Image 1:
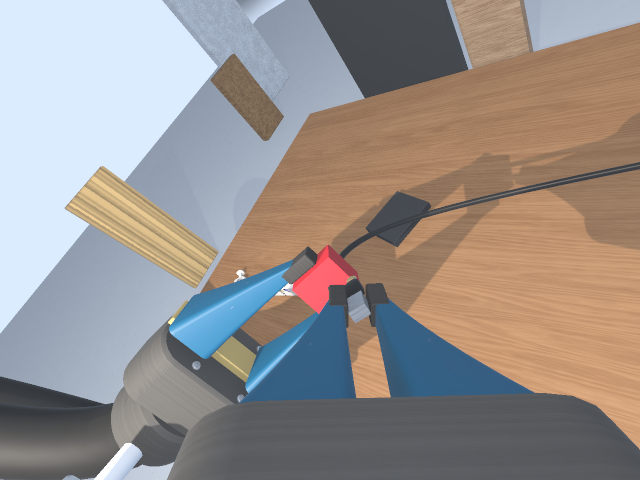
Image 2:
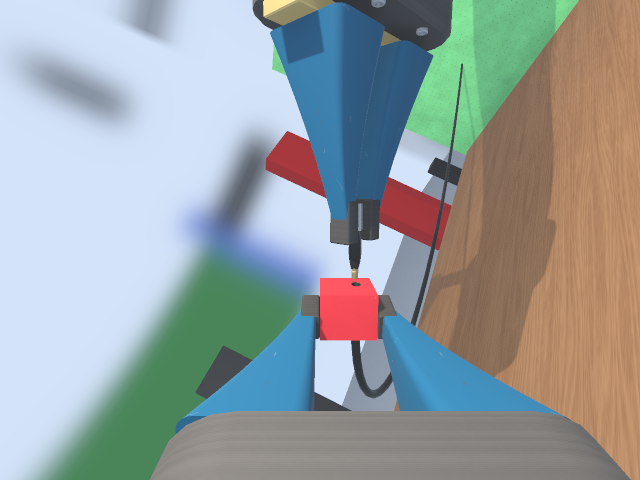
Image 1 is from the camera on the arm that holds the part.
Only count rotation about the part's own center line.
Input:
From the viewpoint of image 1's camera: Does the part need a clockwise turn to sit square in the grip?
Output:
yes
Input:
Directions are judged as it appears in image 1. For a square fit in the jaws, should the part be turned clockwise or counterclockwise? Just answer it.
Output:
clockwise
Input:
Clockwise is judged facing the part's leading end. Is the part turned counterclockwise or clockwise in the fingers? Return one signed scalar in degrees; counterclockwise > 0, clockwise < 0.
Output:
-30.5
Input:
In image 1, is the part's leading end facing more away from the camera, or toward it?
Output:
away
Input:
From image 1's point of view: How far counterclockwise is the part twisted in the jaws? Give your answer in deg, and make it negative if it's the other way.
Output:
30.5
